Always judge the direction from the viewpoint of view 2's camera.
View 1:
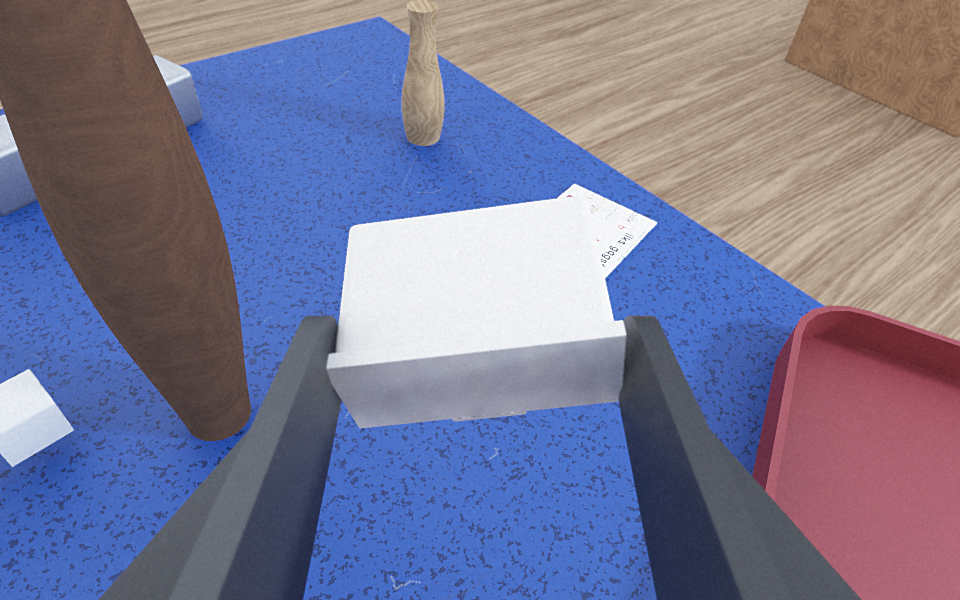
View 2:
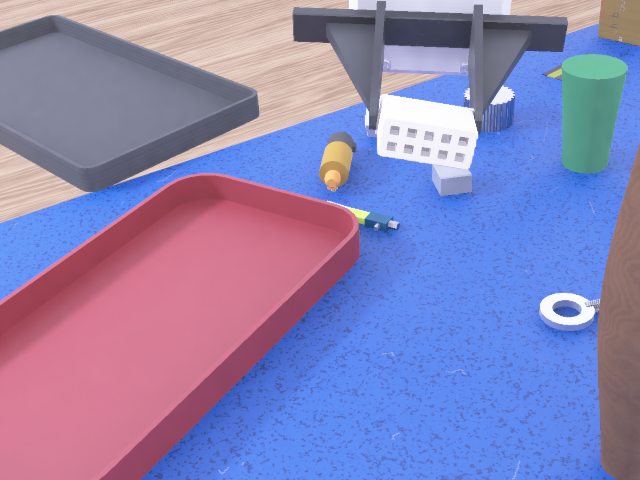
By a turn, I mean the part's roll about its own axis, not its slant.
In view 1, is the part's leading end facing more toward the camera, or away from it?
away
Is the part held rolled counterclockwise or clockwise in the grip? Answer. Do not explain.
clockwise
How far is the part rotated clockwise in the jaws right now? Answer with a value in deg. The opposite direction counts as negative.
7.9
